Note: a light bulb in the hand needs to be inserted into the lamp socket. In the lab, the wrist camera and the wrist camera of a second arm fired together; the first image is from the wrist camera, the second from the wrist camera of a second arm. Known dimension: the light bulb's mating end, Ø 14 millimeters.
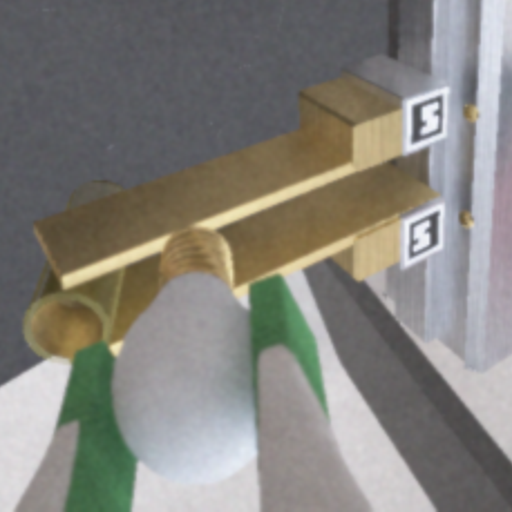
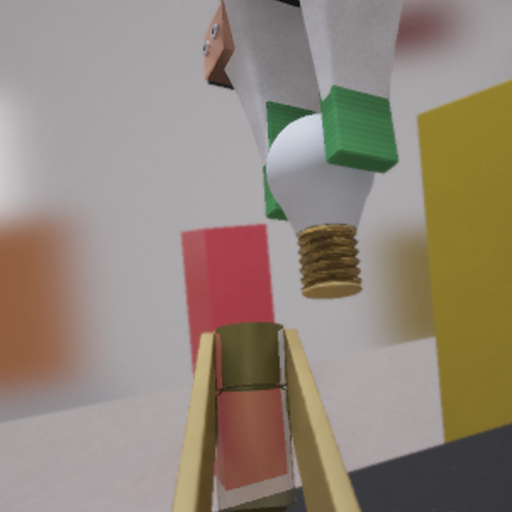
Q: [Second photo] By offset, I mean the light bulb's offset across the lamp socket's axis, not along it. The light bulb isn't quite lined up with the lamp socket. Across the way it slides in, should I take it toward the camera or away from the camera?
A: away

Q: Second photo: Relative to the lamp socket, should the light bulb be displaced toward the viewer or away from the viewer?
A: Away from the viewer

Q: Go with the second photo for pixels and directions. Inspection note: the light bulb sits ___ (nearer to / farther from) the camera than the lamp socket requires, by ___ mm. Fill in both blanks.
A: Nearer to, 26.4 mm

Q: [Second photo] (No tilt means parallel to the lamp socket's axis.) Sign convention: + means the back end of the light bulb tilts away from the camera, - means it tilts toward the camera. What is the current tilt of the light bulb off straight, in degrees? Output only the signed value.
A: -2

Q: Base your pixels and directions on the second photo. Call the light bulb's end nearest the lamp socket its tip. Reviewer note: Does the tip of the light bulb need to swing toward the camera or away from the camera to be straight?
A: The tip needs to swing 2° toward the camera.

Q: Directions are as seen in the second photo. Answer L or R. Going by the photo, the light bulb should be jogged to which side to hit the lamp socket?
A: L

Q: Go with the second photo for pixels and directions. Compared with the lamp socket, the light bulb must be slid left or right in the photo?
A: Left

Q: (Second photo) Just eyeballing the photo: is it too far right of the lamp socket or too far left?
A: It's too far right.
